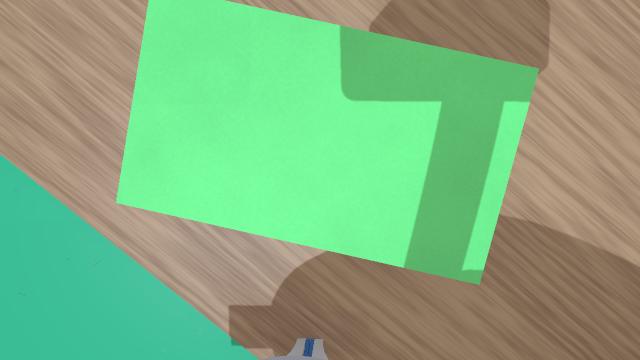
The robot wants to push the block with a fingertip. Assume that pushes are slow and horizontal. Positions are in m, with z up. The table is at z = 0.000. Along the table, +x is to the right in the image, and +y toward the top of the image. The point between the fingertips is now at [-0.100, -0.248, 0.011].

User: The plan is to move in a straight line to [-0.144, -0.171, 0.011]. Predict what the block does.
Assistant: It slides, and turns clockwise by about 25° (seen from above).

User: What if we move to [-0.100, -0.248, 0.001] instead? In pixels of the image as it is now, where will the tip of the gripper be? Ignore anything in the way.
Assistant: [311, 340]

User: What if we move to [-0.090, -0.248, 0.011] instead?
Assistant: [336, 353]
